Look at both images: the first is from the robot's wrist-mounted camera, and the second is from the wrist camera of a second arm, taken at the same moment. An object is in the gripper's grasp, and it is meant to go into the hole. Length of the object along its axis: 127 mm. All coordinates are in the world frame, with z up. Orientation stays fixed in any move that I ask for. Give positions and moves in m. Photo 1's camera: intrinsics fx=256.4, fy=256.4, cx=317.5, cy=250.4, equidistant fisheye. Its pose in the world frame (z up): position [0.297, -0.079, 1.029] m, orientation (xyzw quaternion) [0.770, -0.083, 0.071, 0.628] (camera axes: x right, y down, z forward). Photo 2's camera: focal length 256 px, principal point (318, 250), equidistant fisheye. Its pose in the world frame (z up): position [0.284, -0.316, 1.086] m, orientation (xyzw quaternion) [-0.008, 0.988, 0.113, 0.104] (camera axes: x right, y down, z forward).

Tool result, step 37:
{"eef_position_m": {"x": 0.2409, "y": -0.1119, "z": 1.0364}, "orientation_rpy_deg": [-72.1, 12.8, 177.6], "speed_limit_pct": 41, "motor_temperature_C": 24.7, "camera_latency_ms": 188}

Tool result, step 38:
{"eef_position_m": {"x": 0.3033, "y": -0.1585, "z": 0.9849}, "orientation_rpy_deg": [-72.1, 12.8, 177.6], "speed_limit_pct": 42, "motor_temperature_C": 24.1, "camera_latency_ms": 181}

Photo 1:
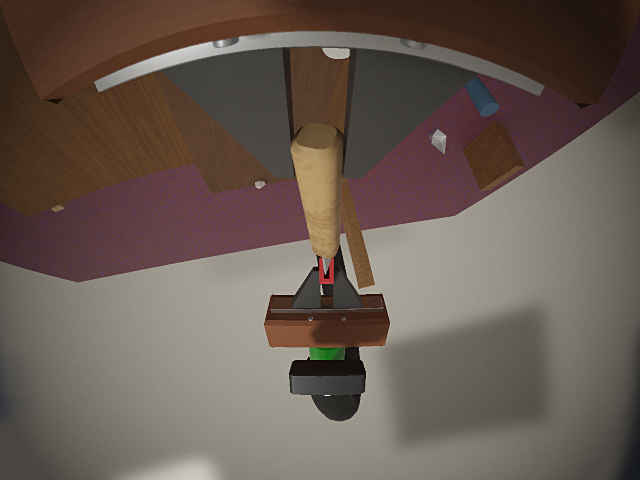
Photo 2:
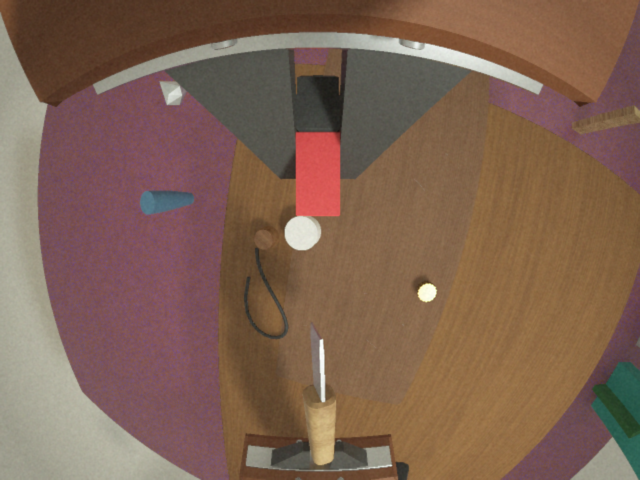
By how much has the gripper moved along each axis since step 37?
{"x": 0.0624, "y": -0.0466, "z": -0.0515}
